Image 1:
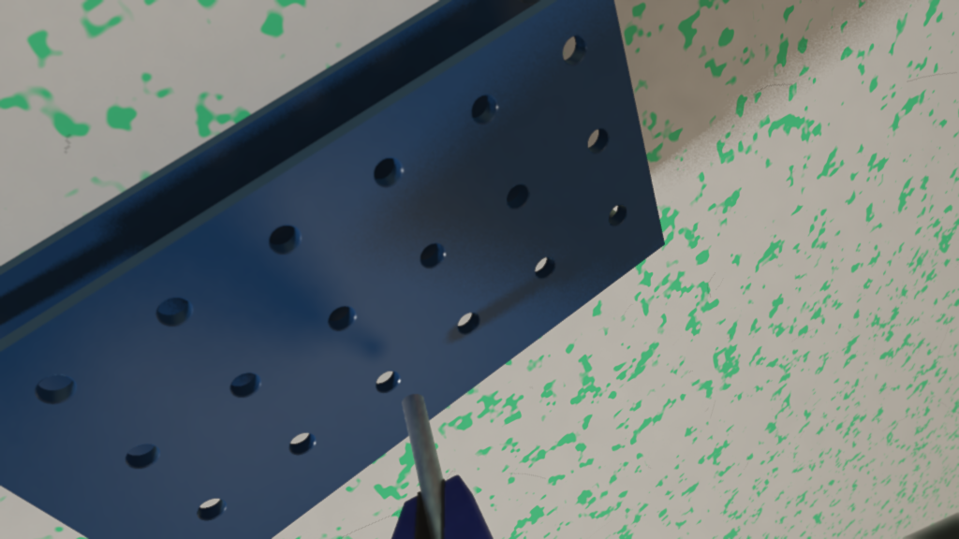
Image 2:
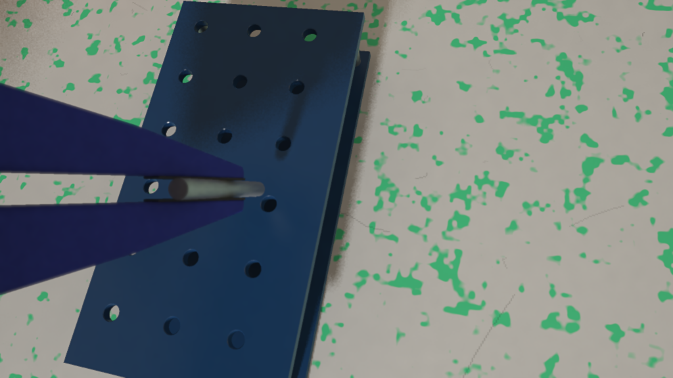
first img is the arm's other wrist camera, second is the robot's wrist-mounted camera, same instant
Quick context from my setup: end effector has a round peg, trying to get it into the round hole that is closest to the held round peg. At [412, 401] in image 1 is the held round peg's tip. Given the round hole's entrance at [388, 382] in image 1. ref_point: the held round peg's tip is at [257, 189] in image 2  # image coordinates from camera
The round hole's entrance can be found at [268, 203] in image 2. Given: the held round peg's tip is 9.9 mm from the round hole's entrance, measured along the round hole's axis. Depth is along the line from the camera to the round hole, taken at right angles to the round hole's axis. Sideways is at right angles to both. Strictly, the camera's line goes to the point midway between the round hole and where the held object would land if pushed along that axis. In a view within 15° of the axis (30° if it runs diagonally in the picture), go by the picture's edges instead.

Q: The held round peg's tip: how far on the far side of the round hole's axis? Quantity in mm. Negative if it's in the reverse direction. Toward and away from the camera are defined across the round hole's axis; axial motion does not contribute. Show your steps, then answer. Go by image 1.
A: Image 1: tip at [412, 401], round hole at [388, 382]
Image 2: tip at [257, 189], round hole at [268, 203]
Let g be the gap along the axis, d the offset away from image 1's camera, and s the offset to the right in image 1
s ≈ 2.0 mm
In image 1 it looks 6.2 mm out along the axis: 0.71 g + 0.7 d - 0.01 s = 6.2
In image 2 it looks 5.7 mm out along the axis: 0.39 g - 0.77 d + 0.5 s = 5.7
Solving: g = 9.9 mm, d = -1.1 mm
Final answer: -1.1

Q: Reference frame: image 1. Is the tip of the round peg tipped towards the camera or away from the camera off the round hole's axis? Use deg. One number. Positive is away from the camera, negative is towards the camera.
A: -2

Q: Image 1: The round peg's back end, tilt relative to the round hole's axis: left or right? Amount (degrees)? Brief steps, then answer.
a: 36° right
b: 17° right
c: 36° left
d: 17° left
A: Tip at [412, 401]
20 mm back along its center line: [431, 484]
If it were straight, that would be at [459, 465]
The difference has a component of 32.9 px left
At about 5.46 px/mm, that's 32.9 / 5.46 = 6.0 mm
Its back end leans asin(6.0 / 20) = 17° that way, so its tip points right
Final answer: d
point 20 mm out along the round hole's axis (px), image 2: [249, 185]
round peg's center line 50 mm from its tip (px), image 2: [180, 189]
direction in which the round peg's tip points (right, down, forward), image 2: [0.17, 0.00, 0.99]
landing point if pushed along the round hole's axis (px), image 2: [266, 197]
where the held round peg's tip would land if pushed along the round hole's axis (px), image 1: [393, 373]

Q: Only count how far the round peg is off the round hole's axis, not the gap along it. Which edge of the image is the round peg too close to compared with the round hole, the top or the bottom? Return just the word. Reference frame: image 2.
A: top

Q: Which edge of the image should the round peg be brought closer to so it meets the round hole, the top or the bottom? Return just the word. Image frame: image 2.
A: bottom
